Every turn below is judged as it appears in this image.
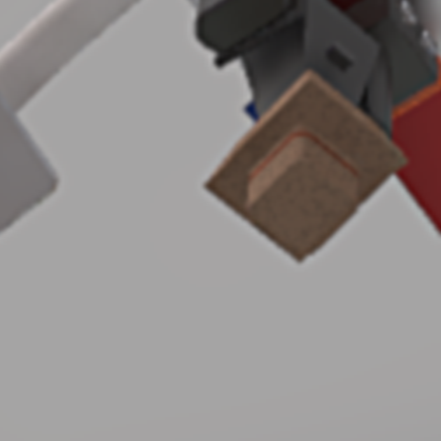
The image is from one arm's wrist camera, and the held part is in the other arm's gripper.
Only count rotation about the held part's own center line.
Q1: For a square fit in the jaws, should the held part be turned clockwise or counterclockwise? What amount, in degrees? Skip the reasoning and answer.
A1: Clockwise, 13°
